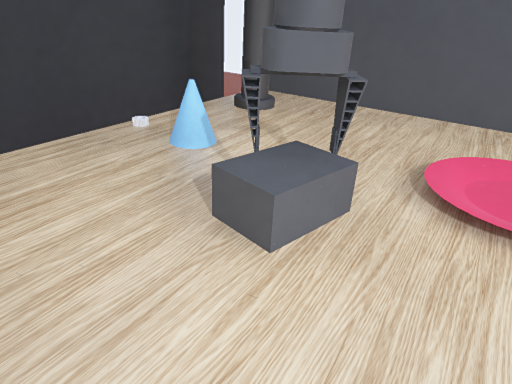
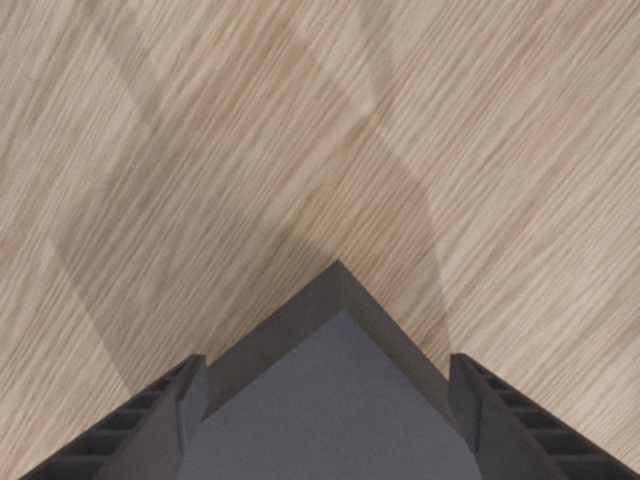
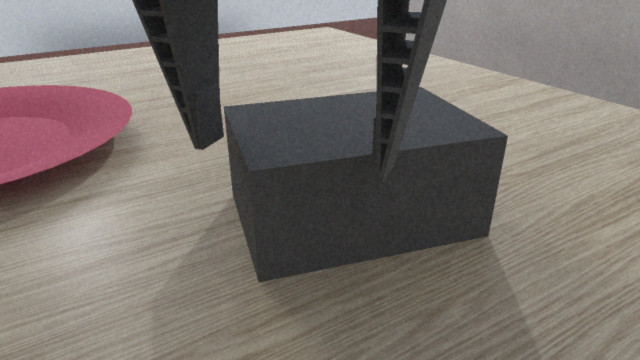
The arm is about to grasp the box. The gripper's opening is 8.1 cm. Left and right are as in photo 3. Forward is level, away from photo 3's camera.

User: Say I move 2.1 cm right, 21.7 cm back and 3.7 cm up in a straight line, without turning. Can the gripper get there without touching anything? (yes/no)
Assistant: no
